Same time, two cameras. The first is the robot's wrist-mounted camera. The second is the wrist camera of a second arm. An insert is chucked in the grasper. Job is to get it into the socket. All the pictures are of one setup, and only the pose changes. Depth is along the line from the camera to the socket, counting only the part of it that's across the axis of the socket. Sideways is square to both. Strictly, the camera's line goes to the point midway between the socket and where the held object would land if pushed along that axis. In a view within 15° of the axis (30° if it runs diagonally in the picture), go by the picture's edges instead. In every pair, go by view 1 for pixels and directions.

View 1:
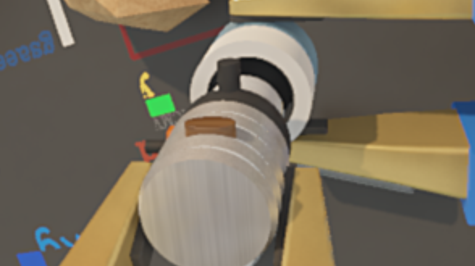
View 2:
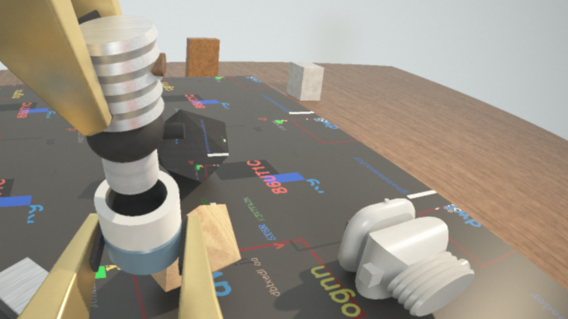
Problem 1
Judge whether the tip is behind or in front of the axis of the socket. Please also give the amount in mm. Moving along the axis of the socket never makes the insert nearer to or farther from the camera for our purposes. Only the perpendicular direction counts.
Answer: 0.1 mm behind
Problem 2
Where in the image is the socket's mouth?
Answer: (250, 98)

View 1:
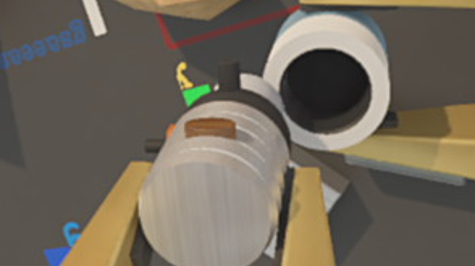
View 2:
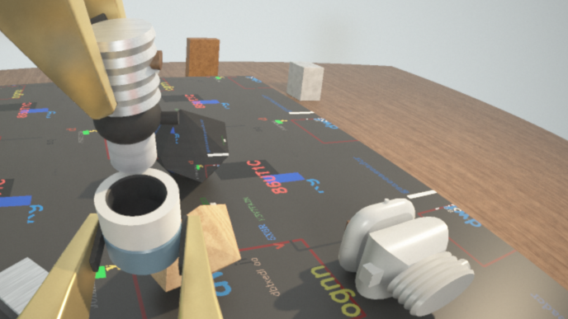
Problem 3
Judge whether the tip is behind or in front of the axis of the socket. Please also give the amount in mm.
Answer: 7.2 mm behind
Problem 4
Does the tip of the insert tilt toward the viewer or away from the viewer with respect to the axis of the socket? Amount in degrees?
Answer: 0°
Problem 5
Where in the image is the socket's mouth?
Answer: (325, 92)

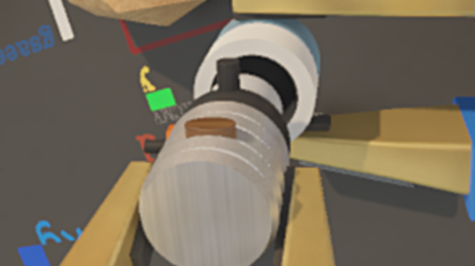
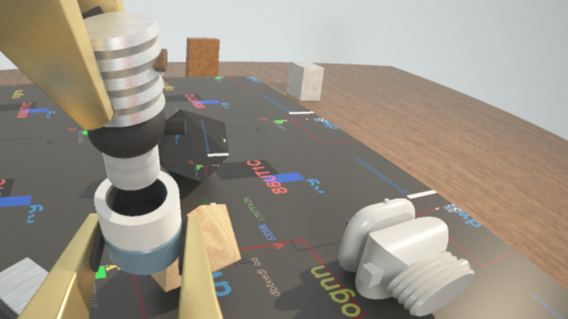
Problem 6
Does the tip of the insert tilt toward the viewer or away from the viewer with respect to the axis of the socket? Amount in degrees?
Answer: 0°
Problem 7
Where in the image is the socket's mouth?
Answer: (254, 96)
